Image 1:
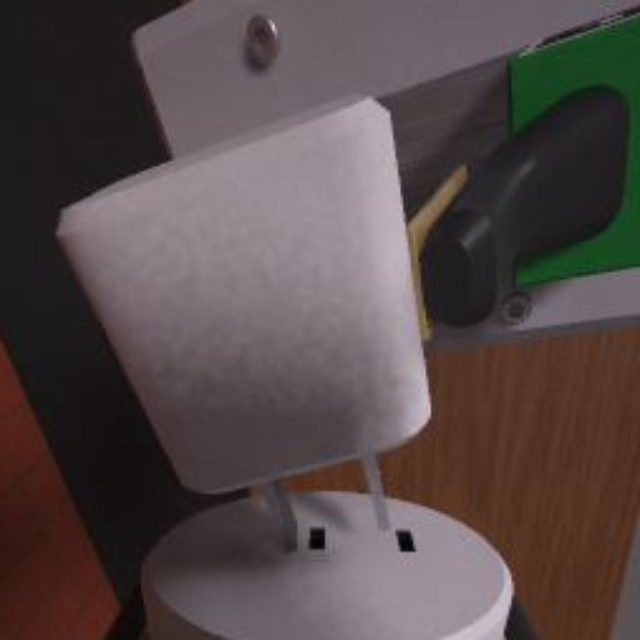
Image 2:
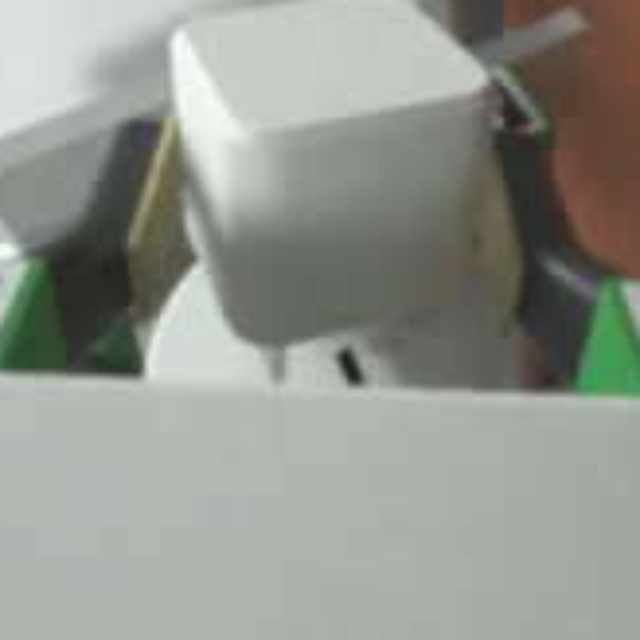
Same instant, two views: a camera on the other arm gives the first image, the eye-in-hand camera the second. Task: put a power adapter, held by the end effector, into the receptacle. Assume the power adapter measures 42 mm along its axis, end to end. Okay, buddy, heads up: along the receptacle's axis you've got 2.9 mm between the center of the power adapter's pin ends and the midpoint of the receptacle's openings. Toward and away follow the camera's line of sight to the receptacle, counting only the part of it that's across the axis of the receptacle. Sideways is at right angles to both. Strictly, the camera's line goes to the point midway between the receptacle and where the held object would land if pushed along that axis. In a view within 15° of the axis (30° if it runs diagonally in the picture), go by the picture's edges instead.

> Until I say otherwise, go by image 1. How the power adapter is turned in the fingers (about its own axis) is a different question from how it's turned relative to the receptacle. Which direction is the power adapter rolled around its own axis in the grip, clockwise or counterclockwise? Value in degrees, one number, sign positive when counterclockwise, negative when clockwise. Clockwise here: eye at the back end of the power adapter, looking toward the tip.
23

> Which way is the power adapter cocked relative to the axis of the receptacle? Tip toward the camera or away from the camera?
away

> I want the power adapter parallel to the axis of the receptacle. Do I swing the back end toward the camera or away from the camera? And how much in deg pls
away, 13 deg

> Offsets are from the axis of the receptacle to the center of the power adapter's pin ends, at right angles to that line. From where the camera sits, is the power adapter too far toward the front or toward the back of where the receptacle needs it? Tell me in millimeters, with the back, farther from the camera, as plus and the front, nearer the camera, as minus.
-3.1 mm

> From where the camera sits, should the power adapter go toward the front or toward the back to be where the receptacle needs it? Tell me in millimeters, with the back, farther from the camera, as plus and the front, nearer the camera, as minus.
+3.1 mm

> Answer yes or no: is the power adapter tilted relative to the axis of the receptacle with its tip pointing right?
yes
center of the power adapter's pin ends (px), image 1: x=337, y=528
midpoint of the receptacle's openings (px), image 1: x=361, y=539
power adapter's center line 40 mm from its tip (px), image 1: x=227, y=171
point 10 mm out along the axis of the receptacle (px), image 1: x=366, y=471
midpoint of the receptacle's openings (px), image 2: x=306, y=394
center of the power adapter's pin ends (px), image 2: x=319, y=352
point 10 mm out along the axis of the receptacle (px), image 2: x=290, y=359
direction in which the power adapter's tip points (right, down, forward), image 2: [-0.02, 0.83, 0.56]
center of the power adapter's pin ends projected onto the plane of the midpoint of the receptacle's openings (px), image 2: x=323, y=362
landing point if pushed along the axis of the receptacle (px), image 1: x=336, y=547

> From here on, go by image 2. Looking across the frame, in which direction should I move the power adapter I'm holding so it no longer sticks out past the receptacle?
To the left.

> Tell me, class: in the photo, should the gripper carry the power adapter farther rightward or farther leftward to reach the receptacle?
It should carry it farther leftward.
